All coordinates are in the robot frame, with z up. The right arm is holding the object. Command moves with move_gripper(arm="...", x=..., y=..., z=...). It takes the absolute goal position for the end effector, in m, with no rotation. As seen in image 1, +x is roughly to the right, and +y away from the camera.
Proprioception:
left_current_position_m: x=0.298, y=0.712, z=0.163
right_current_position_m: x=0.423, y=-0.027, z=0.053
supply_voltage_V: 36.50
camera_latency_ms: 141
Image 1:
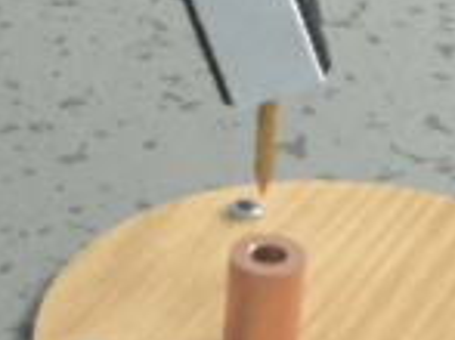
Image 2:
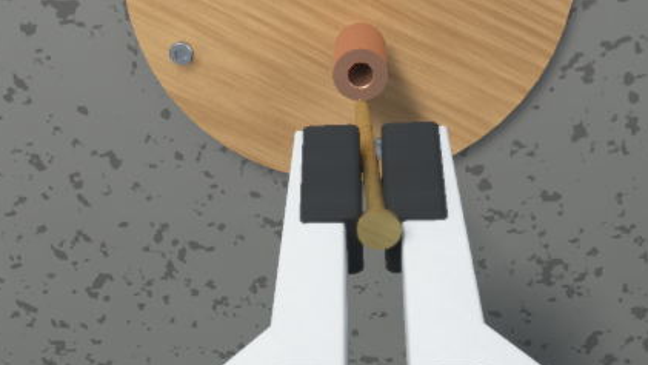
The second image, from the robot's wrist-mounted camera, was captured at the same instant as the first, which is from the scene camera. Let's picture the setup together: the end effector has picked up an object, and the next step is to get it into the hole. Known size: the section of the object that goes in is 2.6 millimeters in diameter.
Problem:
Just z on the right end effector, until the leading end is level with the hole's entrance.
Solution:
move_gripper(arm="right", x=0.423, y=-0.027, z=0.044)

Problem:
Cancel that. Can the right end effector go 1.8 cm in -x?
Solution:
move_gripper(arm="right", x=0.405, y=-0.027, z=0.053)

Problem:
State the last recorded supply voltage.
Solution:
36.50 V
